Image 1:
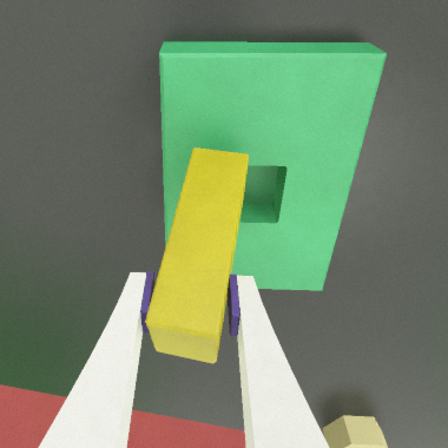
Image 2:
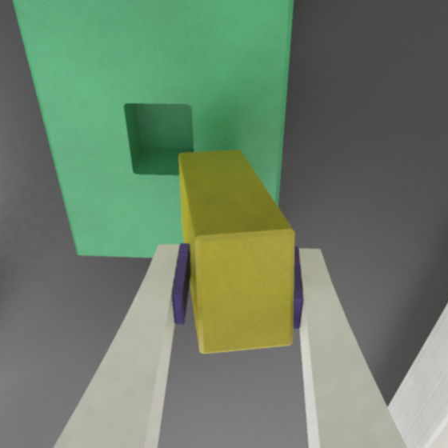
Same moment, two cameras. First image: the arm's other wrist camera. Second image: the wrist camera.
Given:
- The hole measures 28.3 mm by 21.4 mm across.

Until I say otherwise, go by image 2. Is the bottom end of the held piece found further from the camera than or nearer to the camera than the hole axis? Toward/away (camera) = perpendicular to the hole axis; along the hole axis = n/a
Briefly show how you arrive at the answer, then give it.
Image 2: tip at [211, 190], hole at [160, 141]
Image 1: tip at [220, 173], hole at [257, 195]
Let g be the gap along the axis, d the offset away from image 2's camera, and s the offset to the right in image 2
s ≈ 19.1 mm
In image 2 it looks 11.7 mm out along the axis: 0.59 g + 0.81 d - 0.08 s = 11.7
In image 1 it looks -11.4 mm out along the axis: 0.54 g - 0.75 d - 0.38 s = -11.4
Solving: g = 7.5 mm, d = 10.9 mm
Answer: further

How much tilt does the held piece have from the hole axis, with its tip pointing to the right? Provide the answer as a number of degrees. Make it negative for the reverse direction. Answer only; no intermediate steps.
-6

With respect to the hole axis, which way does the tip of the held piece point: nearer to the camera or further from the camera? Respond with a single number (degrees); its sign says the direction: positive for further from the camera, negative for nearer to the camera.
23
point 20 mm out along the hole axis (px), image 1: [263, 223]
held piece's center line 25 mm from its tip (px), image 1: [208, 226]
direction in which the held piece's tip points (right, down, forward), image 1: [0.22, -0.81, 0.55]
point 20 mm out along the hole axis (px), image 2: [151, 179]
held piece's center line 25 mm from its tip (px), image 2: [220, 218]
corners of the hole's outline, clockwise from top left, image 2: [123, 103], [191, 104], [195, 175], [133, 174]
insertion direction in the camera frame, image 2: [0.05, -0.61, 0.79]
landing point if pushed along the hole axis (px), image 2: [212, 176]
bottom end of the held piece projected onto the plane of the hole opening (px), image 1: [219, 164]
